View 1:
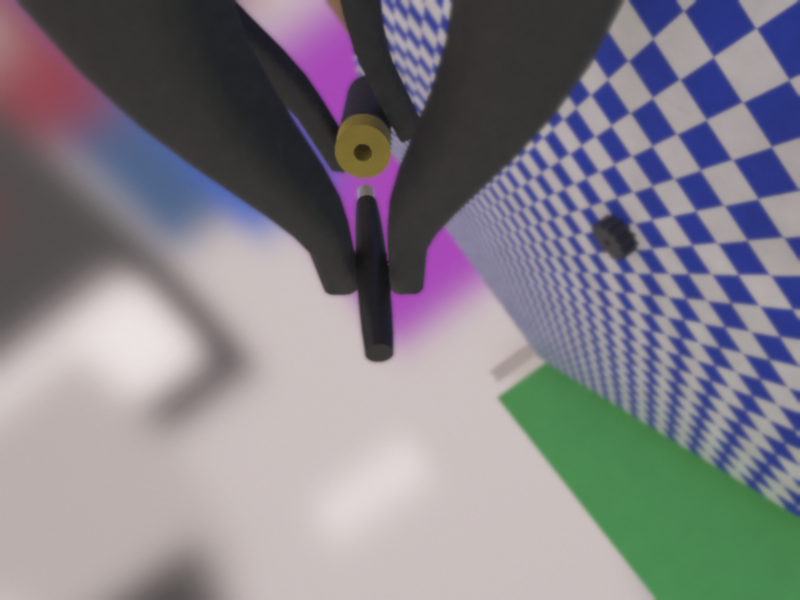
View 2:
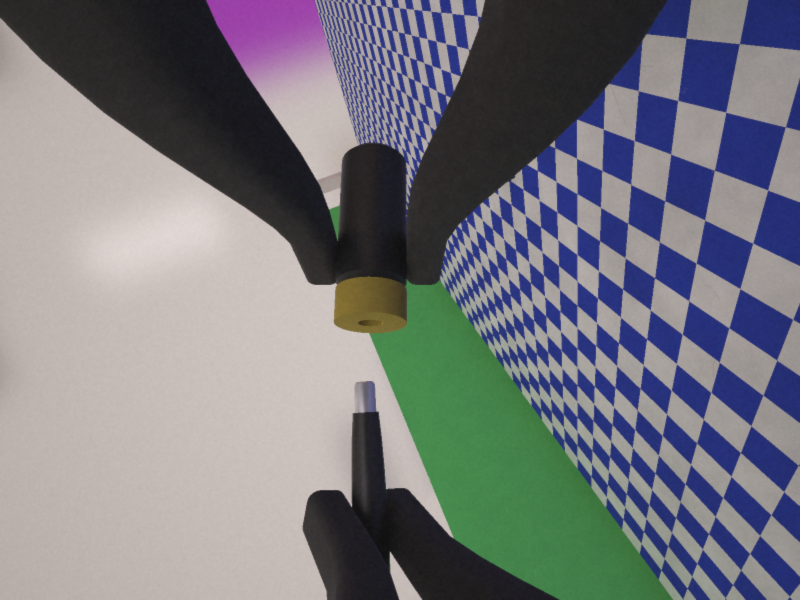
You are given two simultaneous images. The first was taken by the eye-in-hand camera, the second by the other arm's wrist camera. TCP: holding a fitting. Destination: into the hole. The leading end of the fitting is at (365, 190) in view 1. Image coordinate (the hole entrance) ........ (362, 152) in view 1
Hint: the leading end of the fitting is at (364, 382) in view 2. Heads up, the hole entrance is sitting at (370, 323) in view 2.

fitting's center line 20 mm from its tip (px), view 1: (370, 244)
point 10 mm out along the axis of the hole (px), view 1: (360, 172)
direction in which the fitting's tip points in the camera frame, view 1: [-0.10, -0.73, 0.68]
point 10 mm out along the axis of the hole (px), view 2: (369, 376)
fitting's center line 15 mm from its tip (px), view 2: (367, 465)
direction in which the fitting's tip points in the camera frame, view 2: [-0.06, -0.97, 0.24]
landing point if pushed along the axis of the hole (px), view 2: (365, 329)
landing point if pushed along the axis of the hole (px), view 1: (367, 169)
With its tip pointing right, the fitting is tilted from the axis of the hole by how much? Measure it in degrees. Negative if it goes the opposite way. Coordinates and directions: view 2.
-4
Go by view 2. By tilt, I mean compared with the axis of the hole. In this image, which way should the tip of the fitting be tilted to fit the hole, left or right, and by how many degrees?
Right, 4 degrees
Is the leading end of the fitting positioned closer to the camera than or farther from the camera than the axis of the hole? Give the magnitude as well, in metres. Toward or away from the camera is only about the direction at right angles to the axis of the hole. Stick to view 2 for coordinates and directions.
0.0044 m farther
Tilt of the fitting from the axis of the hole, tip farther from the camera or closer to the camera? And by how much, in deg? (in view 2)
5 degrees closer
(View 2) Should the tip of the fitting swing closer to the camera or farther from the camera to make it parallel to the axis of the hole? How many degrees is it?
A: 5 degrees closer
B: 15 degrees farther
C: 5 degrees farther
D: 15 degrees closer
C
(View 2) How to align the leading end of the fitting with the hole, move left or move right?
right
